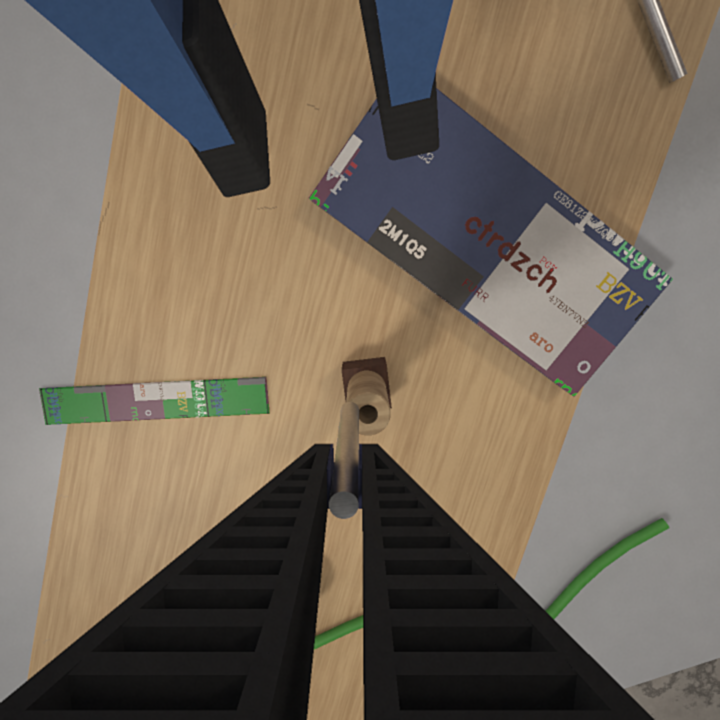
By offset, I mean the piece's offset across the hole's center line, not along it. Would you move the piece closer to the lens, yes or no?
No
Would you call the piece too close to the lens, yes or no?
Yes
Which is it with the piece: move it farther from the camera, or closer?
Move it farther from the camera, 1.8 mm.
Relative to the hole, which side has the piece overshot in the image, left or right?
Left
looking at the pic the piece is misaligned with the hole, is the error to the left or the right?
to the left
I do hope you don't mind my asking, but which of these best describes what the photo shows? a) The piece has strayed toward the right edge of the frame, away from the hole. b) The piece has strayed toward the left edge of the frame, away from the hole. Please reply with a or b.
b
